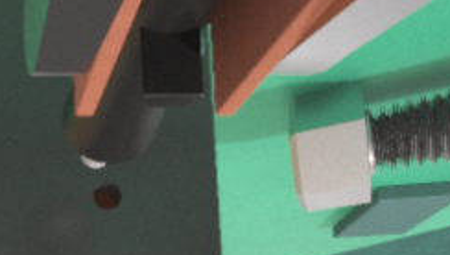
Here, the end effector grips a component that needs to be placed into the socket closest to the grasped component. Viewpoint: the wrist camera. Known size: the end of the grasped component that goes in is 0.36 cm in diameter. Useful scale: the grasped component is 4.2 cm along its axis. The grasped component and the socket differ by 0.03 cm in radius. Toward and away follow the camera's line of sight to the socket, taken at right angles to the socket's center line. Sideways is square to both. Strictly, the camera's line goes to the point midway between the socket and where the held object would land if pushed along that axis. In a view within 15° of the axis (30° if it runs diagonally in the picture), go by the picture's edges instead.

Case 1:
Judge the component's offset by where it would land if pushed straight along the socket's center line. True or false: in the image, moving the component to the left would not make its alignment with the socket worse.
False

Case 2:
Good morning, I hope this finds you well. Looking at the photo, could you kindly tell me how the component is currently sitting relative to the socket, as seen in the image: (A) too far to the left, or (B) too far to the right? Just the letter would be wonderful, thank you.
A
